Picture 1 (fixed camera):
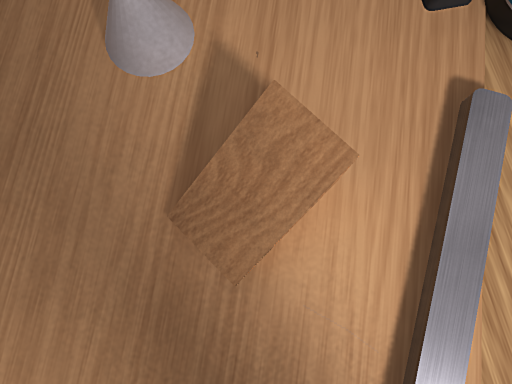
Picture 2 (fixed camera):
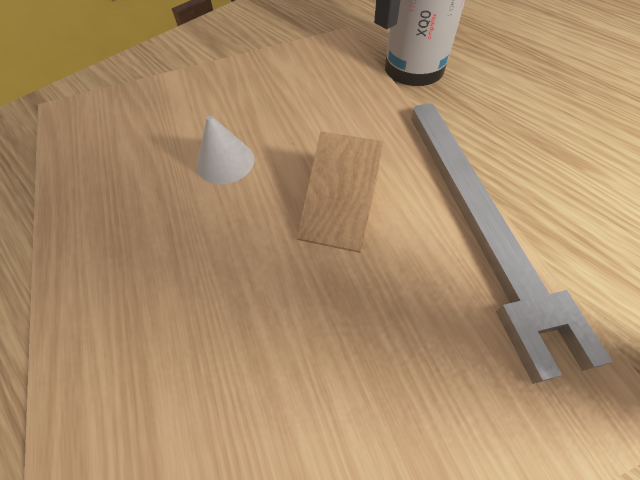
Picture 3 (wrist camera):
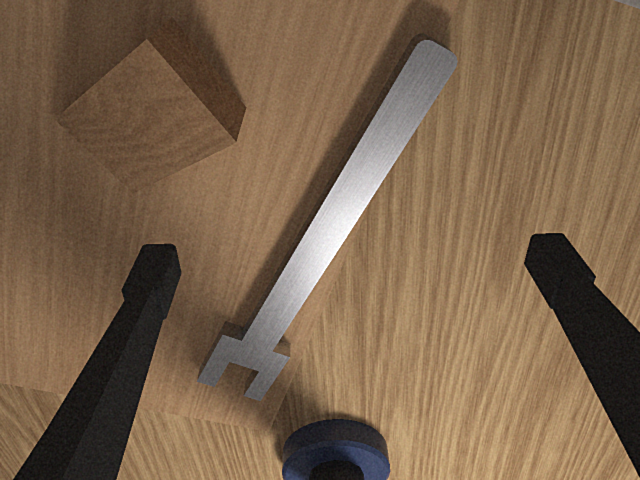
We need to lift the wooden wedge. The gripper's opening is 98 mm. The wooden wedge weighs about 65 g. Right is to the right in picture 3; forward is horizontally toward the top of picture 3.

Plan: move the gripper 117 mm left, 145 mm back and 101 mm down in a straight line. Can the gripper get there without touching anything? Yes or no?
Yes
